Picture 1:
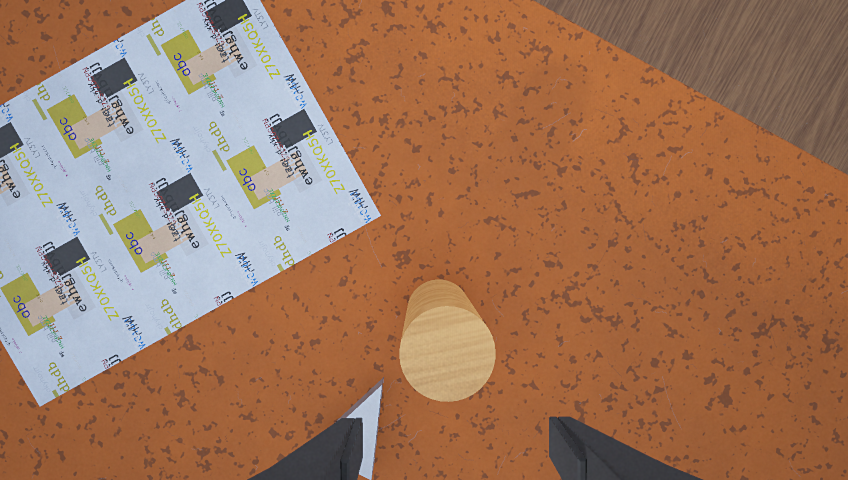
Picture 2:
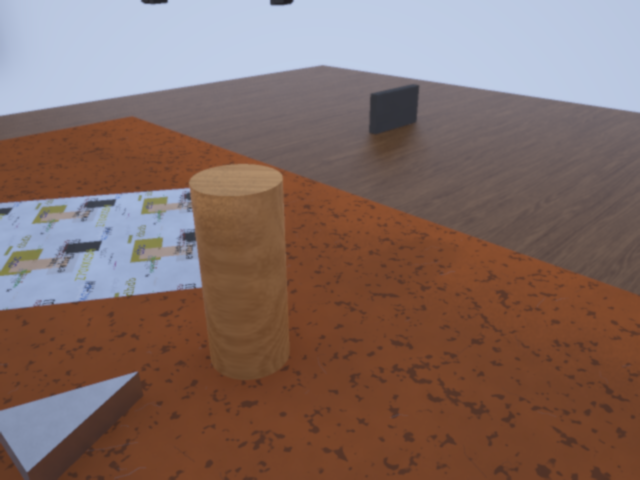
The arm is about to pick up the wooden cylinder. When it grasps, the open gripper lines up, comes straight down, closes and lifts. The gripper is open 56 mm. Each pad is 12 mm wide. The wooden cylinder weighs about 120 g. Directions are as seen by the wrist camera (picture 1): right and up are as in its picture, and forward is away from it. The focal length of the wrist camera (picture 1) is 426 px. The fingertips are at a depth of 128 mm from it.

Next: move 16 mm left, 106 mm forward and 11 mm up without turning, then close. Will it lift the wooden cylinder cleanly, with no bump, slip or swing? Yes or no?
No

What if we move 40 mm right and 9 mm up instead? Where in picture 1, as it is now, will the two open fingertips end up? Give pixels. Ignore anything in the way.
[494, 406] and [680, 405]

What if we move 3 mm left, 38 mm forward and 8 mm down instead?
[369, 412] and [512, 411]

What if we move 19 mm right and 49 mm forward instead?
[424, 382] and [559, 382]

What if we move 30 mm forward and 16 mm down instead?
[374, 444] and [525, 443]

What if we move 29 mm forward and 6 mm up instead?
[374, 385] and [525, 384]

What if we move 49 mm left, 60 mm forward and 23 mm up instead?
[271, 322] and [397, 321]

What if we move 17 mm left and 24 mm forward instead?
[326, 406] and [482, 405]
